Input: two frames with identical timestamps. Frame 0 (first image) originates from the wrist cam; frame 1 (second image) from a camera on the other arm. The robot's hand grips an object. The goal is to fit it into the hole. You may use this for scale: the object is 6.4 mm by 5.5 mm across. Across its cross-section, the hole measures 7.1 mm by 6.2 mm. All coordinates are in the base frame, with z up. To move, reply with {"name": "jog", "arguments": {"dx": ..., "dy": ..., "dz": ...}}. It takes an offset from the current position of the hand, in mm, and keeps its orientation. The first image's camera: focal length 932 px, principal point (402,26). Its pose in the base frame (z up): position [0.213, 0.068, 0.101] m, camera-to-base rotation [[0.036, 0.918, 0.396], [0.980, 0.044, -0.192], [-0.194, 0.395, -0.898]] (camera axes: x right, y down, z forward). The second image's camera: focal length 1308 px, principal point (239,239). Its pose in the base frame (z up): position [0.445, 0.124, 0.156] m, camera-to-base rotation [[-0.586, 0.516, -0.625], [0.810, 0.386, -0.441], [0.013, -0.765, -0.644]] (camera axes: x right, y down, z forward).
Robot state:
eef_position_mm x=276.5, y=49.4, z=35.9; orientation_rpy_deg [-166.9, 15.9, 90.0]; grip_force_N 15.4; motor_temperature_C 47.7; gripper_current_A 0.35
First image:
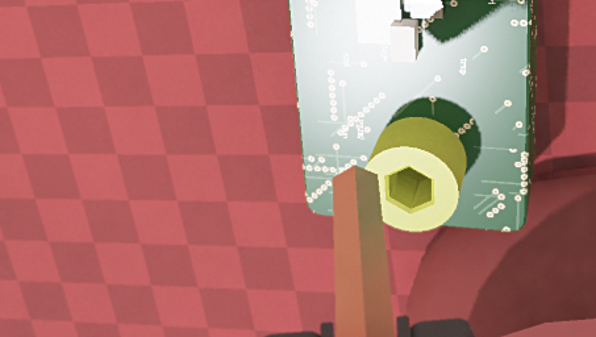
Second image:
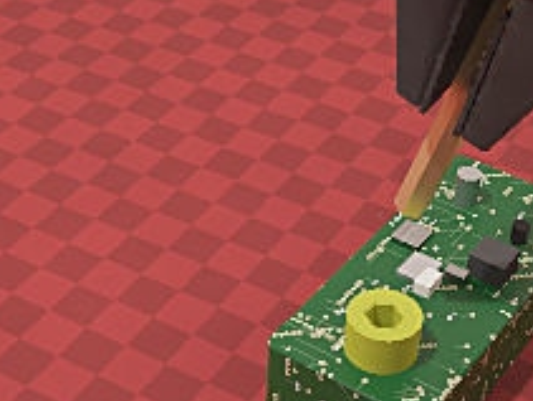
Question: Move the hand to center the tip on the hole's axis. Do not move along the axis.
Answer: {"name": "jog", "arguments": {"dx": 11.2, "dy": 3.1, "dz": 0.0}}

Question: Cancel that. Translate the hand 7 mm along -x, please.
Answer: {"name": "jog", "arguments": {"dx": -7.0, "dy": 0.0, "dz": 0.0}}

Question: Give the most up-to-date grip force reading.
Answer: 15.4 N
